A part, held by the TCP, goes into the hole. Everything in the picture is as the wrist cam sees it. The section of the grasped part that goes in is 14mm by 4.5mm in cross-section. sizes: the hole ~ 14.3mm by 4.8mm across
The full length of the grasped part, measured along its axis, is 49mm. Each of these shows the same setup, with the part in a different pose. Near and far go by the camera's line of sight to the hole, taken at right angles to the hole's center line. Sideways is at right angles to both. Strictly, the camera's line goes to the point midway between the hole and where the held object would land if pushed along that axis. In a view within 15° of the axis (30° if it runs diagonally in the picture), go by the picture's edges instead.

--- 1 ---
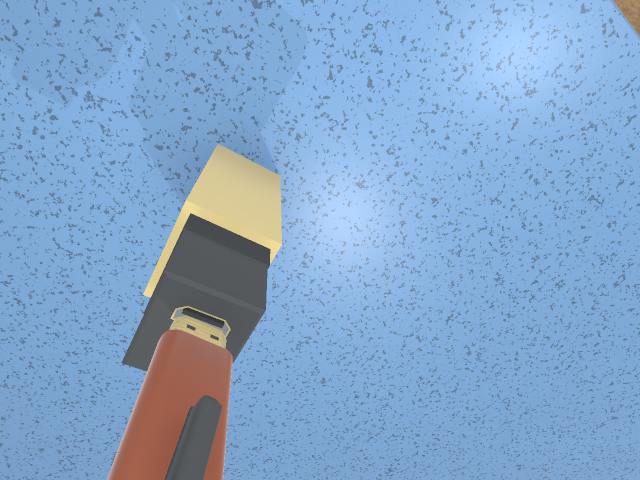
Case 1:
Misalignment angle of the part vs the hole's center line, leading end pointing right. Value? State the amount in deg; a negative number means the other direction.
-1
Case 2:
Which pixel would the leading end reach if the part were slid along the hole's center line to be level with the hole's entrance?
[203, 321]
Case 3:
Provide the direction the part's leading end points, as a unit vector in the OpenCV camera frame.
[-0.13, -0.37, 0.92]

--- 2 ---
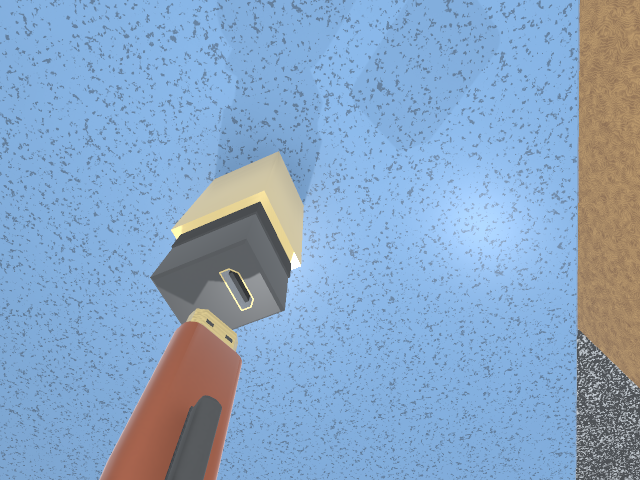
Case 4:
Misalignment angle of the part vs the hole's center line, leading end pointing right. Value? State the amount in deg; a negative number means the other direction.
0
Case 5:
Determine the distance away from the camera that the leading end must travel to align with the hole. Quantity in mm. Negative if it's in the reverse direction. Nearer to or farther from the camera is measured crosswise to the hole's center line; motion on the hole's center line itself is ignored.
2.3
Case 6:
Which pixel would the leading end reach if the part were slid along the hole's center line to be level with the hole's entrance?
[233, 280]
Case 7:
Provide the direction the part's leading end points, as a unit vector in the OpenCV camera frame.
[-0.02, -0.37, 0.93]

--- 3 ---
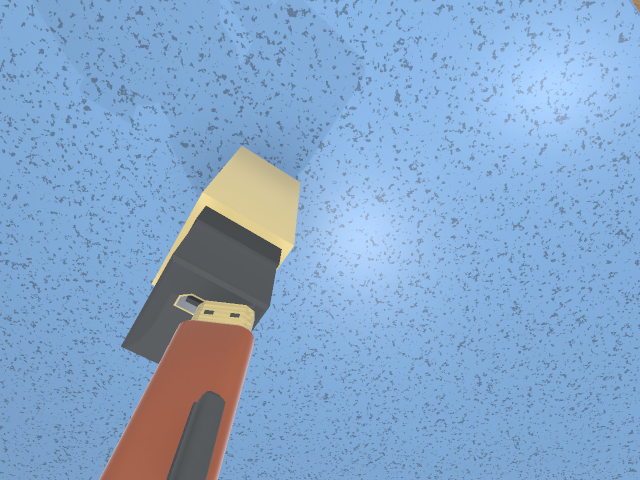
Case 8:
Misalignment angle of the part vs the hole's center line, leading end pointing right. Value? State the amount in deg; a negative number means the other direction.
1
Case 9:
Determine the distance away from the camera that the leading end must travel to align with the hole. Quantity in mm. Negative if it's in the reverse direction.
4.9
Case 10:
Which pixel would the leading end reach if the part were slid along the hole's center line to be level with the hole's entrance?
[229, 302]
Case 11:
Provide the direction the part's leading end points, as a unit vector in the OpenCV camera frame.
[0.07, -0.52, 0.85]
